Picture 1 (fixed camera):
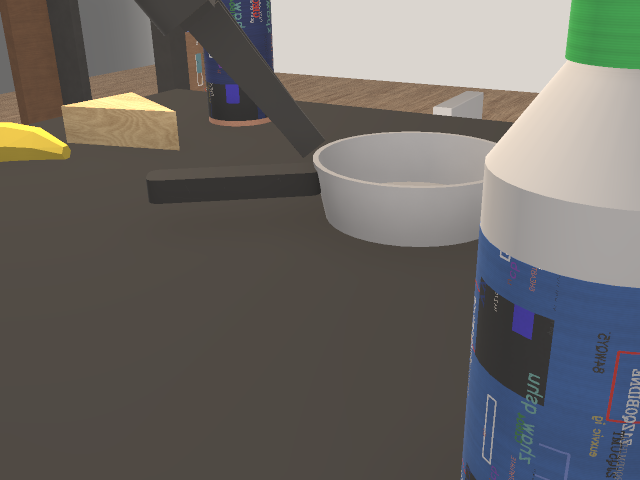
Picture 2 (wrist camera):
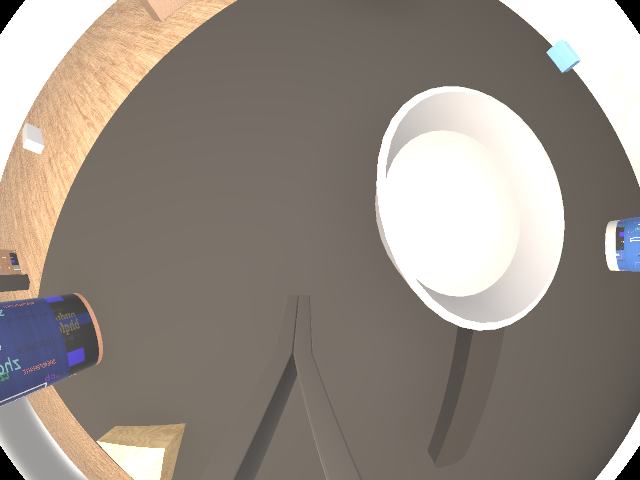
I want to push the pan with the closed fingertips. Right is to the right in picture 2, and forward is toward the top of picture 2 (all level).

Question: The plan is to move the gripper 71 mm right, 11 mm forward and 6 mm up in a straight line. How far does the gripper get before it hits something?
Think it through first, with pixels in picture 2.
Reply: Path of the gripper's tip: (300, 310) to (455, 282)
Height above the table: 20 mm to 26 mm
After 42 mm, a finger hits the pan at (408, 279).
Answer: About 42 mm
